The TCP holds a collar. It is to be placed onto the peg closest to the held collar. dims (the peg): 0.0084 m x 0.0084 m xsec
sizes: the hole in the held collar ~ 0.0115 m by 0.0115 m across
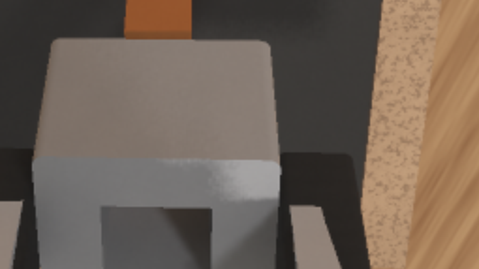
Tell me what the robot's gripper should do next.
It's lined up and straight, so guide it straight on.
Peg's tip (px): (158, 57)
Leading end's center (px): (160, 121)
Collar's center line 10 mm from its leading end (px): (158, 182)
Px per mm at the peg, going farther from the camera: 6.2
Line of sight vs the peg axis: 39°
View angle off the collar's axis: 42°
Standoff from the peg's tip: 11.9 mm
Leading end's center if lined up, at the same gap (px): (155, 121)
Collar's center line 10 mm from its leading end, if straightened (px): (159, 182)
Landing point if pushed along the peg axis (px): (162, 57)
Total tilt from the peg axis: 0°
